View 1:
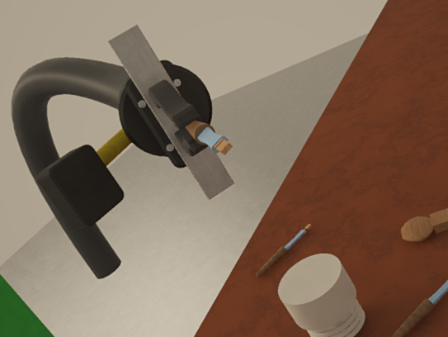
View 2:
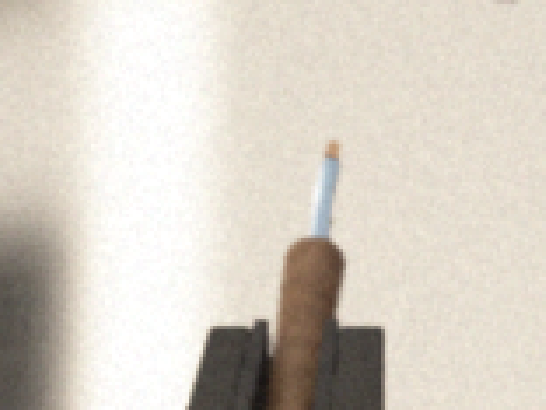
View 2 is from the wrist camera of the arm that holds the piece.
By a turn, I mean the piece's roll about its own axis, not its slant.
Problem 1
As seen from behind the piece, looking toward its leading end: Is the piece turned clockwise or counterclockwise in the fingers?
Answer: Clockwise
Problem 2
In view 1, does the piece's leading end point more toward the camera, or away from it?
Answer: Toward
